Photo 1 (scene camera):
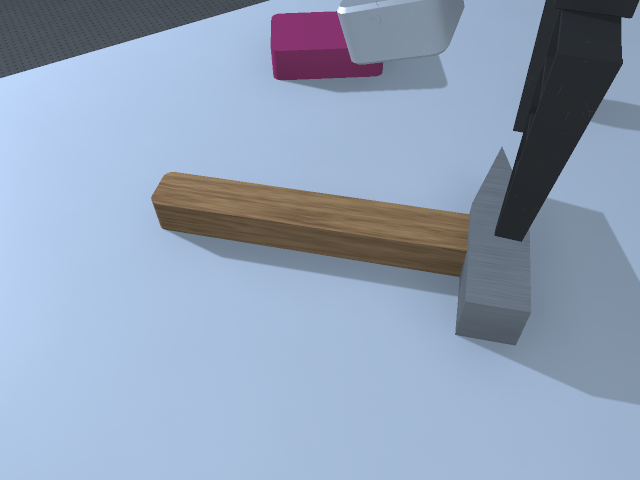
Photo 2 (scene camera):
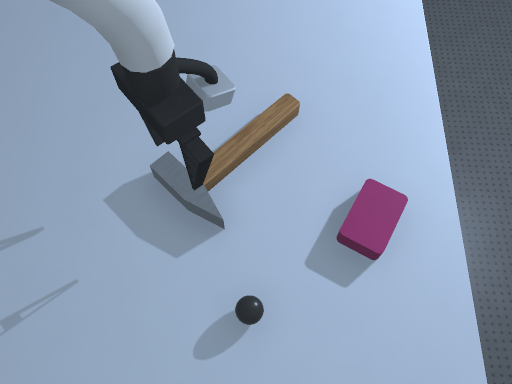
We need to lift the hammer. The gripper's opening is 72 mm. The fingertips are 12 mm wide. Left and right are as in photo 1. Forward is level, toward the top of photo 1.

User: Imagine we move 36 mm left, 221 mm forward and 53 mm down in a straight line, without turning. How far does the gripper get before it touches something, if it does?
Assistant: All the way
